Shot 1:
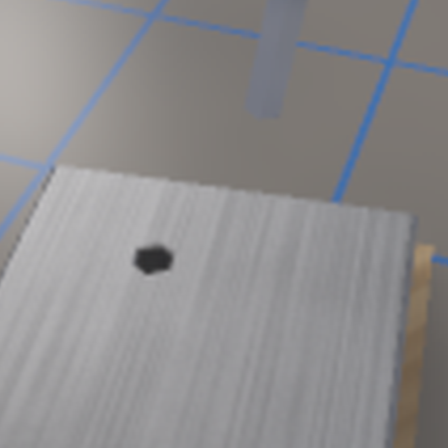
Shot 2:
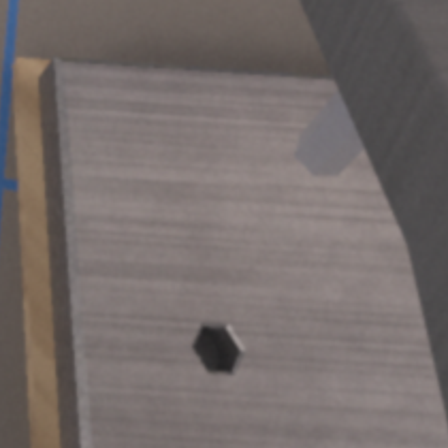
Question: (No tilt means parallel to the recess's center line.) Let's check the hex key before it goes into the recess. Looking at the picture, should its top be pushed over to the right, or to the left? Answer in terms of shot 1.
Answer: Left
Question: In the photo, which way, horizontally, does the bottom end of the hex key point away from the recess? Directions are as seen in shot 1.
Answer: Left
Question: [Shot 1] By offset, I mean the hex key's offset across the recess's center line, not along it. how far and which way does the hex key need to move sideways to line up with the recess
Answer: 15.8 mm left
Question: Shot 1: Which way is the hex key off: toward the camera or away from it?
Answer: Toward the camera, 4.3 mm.
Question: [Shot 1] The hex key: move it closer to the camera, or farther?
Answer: Farther
